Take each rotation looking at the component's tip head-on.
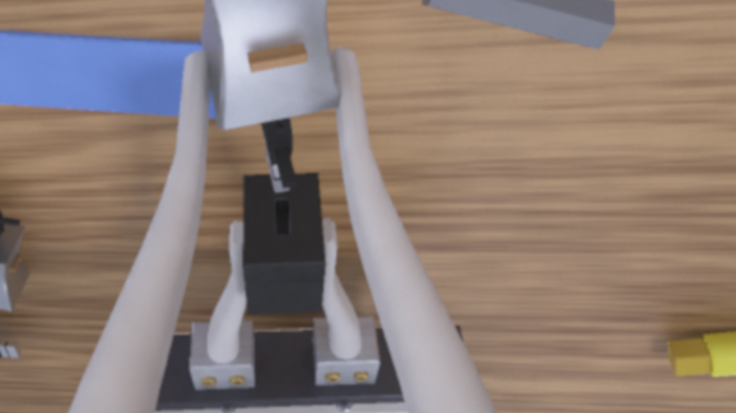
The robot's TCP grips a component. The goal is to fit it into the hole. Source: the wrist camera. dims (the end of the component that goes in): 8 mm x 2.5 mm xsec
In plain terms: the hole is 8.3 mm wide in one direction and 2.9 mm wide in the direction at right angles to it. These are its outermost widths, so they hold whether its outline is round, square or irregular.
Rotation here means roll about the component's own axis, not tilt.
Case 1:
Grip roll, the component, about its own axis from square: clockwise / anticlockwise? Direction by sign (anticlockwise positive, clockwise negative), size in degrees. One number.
-10
